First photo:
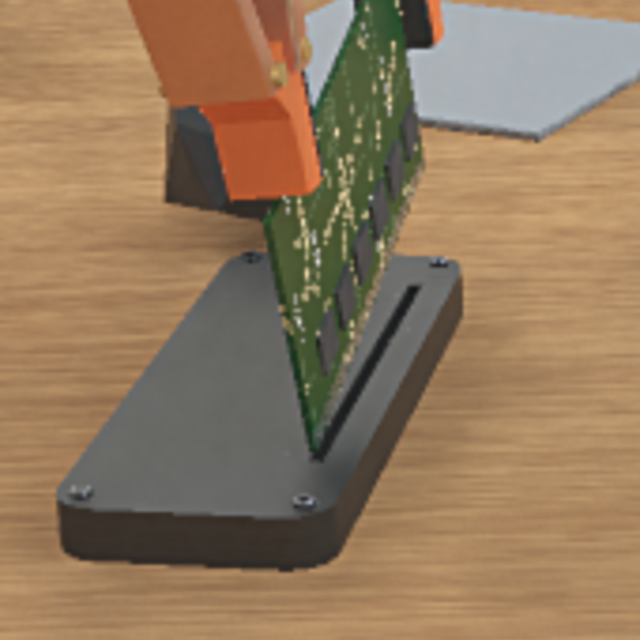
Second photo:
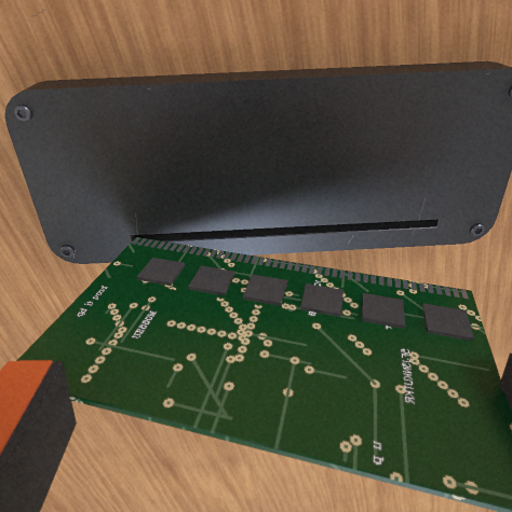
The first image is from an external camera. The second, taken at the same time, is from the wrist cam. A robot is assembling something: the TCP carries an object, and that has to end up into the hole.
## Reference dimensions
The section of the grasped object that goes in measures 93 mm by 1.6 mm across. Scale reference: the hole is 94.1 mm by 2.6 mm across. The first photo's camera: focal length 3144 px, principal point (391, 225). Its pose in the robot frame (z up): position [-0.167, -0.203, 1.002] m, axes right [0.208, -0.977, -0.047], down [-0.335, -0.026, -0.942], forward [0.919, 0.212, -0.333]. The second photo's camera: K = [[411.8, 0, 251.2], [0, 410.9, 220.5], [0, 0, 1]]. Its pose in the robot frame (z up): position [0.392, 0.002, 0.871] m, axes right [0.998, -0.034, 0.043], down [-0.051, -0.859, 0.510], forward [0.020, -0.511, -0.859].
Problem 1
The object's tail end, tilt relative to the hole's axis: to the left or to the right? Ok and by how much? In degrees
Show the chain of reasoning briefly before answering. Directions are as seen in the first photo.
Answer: Leading end at (370, 301)
50 mm back along its center line: (332, 93)
If it were straight, that would be at (358, 60)
The difference has a component of 27.0 px to the left
At about 5.2 px/mm, that's 27.0 / 5.2 = 5.2 mm
Its tail end leans asin(5.2 / 50) = 6° that way, so its leading end points to the right
Answer: 6° left

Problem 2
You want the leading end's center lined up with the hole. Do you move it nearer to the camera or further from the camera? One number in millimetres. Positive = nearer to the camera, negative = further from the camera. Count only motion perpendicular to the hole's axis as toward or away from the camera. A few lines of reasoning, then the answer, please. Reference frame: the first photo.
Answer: The first photo: leading end at (370, 301), hole at (368, 367)
The second photo: leading end at (289, 263), hole at (285, 231)
Let g be the gap along the axis, d the offset away from the first photo's camera, and s the offset to the right in the first photo
s ≈ 1.1 mm
In the first photo it looks 13.1 mm out along the axis: 0.93 g + 0.37 d = 13.1
In the second photo it looks -0.9 mm across the axis (right is positive): 1.0 d + 0.05 s = -0.9
Solving: g = 14.5 mm, d = -1.0 mm
Answer: -1.0

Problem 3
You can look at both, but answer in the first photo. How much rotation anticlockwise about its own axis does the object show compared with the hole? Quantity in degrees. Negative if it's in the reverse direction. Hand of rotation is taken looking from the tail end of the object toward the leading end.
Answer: -3

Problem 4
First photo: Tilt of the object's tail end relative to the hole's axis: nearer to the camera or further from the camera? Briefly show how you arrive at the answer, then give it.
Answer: If it were straight, the object would be seen about 69° from end-on
It's seen about 54° from end-on
Its tail end leans 69 - 54 = 15° nearer to the camera, so its leading end points further from the camera
Answer: nearer

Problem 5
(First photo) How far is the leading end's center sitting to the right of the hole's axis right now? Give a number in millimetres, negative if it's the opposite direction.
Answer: +1.1

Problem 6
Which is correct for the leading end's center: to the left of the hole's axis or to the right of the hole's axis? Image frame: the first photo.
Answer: right
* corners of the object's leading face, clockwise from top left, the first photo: (416, 172), (423, 172), (320, 444), (312, 444)
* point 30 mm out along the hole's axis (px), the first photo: (361, 226)
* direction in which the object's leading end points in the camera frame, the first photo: [0.14, 0.80, 0.58]
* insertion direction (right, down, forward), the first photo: [0.05, 0.94, 0.33]
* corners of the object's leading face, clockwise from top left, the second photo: (143, 237), (461, 288), (459, 293), (144, 242)
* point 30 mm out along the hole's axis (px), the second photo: (300, 296)
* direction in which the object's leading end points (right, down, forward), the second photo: [0.25, -0.47, 0.85]
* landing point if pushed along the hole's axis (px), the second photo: (283, 235)
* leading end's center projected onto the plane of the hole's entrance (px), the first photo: (374, 368)
